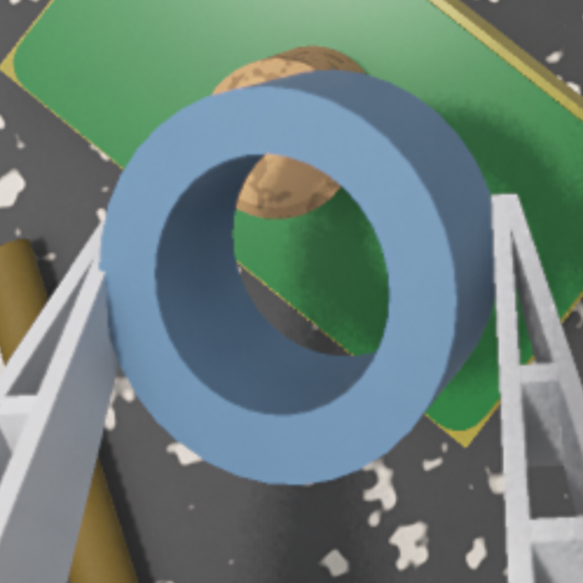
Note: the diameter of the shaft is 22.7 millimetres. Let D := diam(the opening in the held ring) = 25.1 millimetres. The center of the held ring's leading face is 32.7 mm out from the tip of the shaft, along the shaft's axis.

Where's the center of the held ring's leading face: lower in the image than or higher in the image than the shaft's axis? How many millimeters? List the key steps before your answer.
Leading end at (334, 241), shaft at (273, 140)
Gap along the axis ≈ 32.7 mm
Pushed straight on, it lands at (369, 186)
Its miss has a component of 44.8 px toward the bottom of the picture
Scale that way ≈ 7.18 px/mm
Offset = 44.8 / 7.18 = 6.2 mm
Answer: 6.2 mm lower
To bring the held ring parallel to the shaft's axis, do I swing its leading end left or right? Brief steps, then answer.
Leading end at (334, 241)
10 mm back along its center line: (296, 266)
If it were straight, that would be at (320, 265)
The difference has a component of 24.9 px left
At about 9.73 px/mm, that's 24.9 / 9.73 = 2.6 mm
Its tail end leans asin(2.6 / 10) = 15° that way, so its leading end points right
Answer: Left
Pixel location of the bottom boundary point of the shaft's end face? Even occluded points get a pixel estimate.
(273, 207)
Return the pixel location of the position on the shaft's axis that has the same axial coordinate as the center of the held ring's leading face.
(214, 184)
